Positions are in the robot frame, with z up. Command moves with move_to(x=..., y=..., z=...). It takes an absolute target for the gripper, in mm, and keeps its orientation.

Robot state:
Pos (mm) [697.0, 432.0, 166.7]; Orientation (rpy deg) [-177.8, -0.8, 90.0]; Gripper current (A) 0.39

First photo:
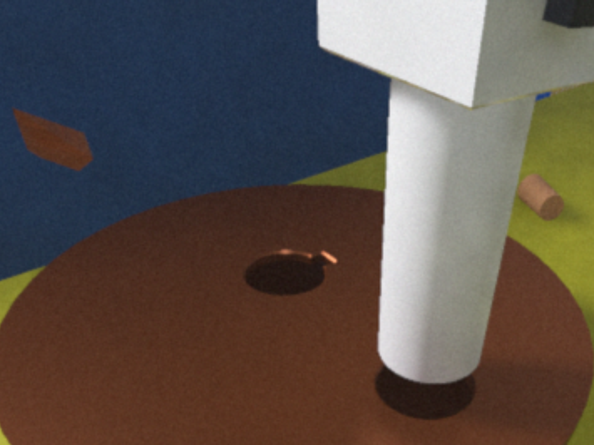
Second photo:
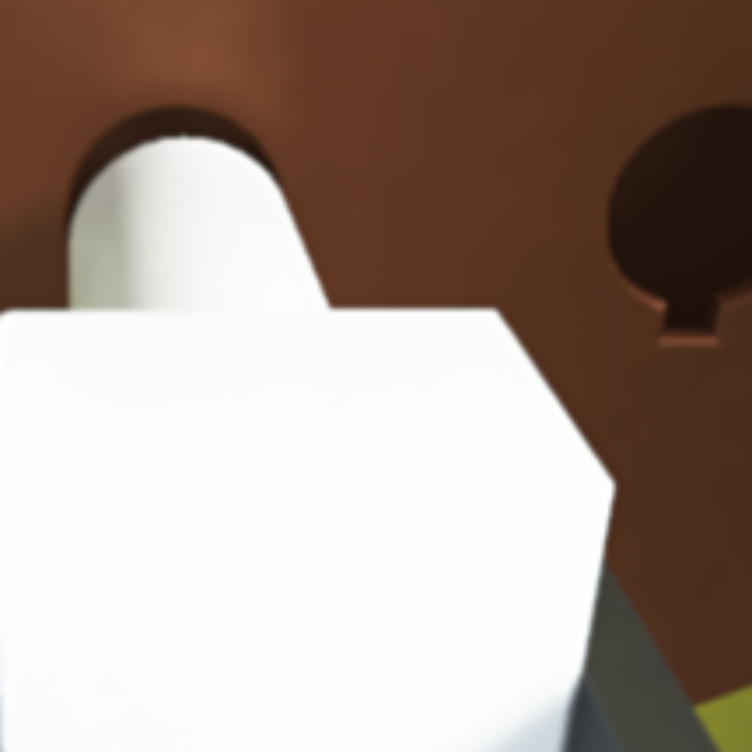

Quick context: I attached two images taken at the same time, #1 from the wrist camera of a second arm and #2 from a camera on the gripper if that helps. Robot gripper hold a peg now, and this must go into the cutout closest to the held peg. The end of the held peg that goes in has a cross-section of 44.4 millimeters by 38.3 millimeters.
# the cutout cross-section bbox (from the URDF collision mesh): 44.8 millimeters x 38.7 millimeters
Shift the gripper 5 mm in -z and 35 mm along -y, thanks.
move_to(x=697.0, y=397.0, z=161.7)
